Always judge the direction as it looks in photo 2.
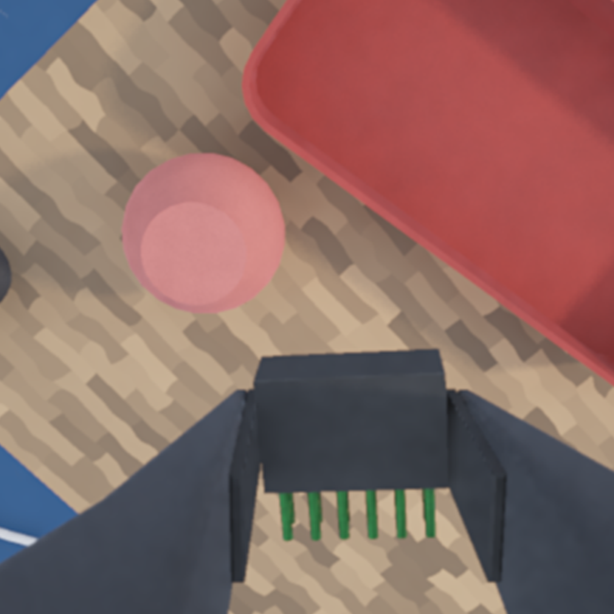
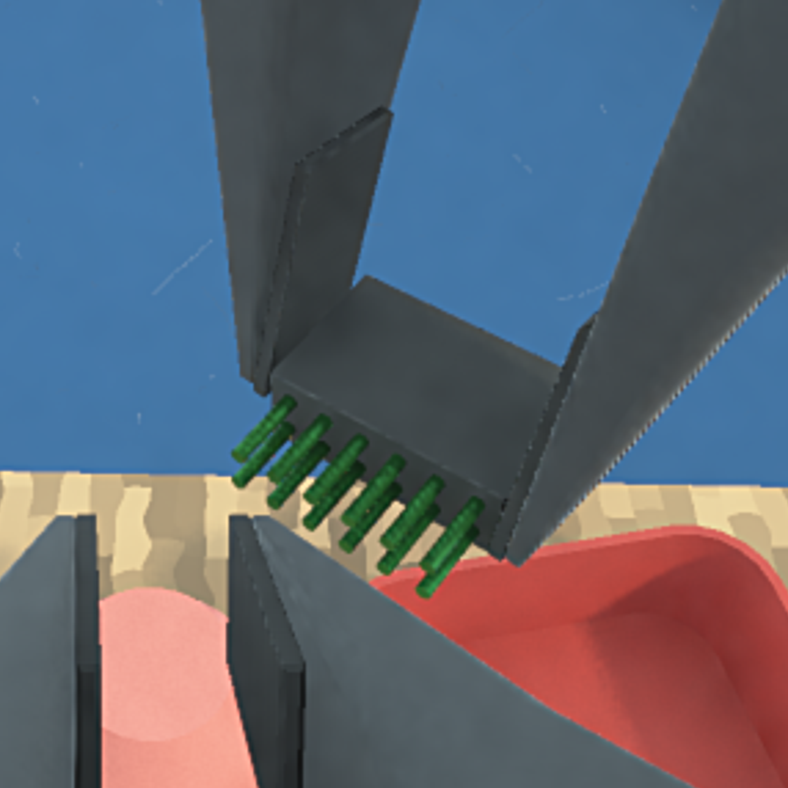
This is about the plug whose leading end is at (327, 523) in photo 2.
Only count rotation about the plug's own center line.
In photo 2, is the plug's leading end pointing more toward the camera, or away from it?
toward

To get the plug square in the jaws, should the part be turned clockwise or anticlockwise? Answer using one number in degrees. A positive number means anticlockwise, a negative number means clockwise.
-4

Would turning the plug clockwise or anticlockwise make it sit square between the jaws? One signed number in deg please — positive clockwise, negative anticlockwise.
4
